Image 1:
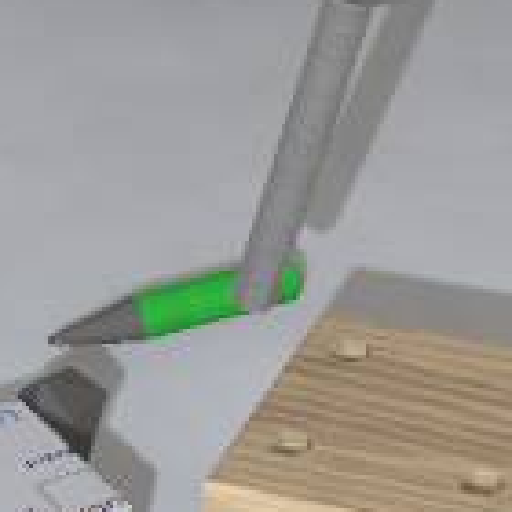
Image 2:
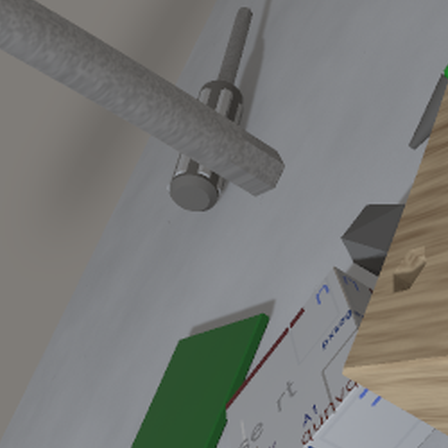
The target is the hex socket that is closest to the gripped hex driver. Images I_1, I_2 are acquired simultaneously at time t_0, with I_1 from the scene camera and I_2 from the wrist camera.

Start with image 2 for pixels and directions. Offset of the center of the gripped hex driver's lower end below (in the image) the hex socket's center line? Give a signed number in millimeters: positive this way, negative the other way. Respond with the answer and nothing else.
-0.8
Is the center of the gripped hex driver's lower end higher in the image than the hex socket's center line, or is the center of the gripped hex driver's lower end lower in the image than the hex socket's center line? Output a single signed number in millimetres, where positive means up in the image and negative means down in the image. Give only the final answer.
0.8
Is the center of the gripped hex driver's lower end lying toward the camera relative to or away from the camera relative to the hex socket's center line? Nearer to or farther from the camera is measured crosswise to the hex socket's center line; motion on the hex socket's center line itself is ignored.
Away
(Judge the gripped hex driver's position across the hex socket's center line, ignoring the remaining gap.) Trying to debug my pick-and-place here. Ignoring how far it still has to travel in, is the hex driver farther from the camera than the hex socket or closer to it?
Farther
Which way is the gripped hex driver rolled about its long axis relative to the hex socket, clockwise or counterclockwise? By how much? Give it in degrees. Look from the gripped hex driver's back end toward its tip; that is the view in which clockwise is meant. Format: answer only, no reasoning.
Counterclockwise, 15 degrees
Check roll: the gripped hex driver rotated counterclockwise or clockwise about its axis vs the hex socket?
Counterclockwise
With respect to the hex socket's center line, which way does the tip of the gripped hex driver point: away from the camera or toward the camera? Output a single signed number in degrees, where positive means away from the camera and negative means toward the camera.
18
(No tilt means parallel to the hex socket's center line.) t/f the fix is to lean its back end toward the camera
false
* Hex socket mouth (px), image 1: (288, 443)
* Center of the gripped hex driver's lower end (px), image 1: (252, 300)
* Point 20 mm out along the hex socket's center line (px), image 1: (289, 347)
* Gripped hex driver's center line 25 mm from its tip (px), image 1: (286, 197)
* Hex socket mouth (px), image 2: (409, 269)
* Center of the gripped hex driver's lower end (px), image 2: (268, 175)
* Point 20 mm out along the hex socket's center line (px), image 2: (310, 206)
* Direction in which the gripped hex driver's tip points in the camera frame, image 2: [0.80, 0.38, 0.46]
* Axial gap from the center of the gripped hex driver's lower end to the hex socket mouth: 25.3 mm
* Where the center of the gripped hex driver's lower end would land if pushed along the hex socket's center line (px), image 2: (389, 251)
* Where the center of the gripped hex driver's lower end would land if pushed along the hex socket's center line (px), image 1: (251, 420)
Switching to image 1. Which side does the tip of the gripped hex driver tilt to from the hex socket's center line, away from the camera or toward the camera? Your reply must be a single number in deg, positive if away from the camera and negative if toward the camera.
13
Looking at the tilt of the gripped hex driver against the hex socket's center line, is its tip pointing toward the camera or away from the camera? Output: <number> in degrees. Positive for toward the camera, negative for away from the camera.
-13
